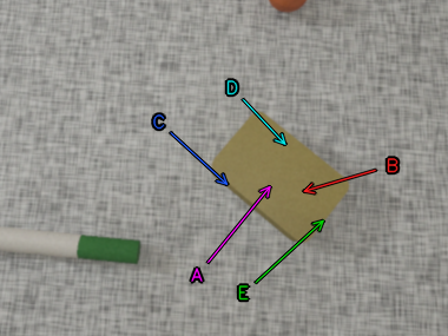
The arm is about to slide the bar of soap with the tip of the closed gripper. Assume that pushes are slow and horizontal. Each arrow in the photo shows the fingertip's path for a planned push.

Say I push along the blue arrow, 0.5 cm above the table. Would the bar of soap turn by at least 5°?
Yes.
